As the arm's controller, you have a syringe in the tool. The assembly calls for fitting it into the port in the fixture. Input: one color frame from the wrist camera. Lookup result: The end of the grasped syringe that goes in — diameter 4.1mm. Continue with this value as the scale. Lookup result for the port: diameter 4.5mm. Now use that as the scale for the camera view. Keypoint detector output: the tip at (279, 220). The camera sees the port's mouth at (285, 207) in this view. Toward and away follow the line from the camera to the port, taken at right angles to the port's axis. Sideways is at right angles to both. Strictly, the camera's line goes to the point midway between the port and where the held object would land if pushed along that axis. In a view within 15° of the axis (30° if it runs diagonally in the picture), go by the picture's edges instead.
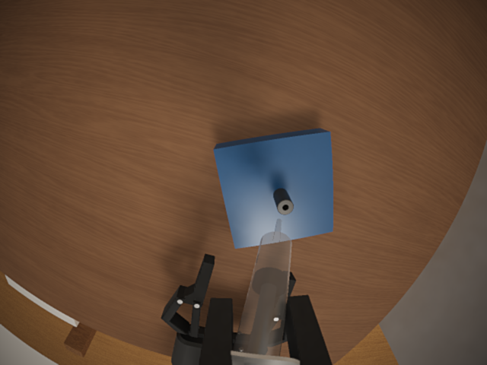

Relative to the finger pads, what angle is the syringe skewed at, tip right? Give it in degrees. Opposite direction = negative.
+13
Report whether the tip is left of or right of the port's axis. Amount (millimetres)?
6.8 mm left
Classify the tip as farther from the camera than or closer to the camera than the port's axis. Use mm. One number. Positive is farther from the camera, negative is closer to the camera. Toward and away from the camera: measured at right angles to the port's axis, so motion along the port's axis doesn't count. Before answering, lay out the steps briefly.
Tip at (279, 220), port at (285, 207)
Gap along the axis ≈ 7.8 mm
Pushed straight in, it lands at (277, 215)
Its miss has a component of 4.2 px farther from the camera
Scale that way ≈ 1.31 px/mm
Offset = 4.2 / 1.31 = 3.2 mm
=> +3.2
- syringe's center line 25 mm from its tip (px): (275, 247)
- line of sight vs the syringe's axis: 37°
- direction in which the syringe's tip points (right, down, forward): [0.21, -0.45, 0.87]
